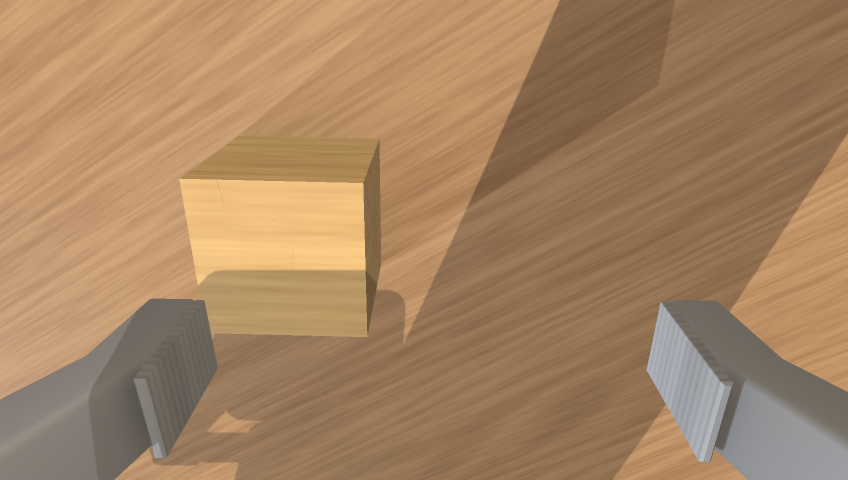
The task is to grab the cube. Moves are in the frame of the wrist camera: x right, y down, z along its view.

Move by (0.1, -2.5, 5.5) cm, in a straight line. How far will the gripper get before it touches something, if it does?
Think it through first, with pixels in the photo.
Path of the gripper's tip: (431, 335) to (431, 221)
Height above the table: 7.2 cm to 1.1 cm
After 3.0 cm, a finger hits the cube at (244, 240).
Answer: About 3.0 cm

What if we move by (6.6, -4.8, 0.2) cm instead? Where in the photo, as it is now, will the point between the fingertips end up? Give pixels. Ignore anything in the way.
(747, 100)

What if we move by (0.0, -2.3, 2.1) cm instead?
(430, 225)

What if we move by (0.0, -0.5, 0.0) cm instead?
(431, 312)

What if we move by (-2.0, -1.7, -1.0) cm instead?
(324, 255)

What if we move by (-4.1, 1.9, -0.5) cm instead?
(222, 436)

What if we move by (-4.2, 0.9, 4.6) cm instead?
(284, 337)

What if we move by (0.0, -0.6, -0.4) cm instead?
(431, 308)
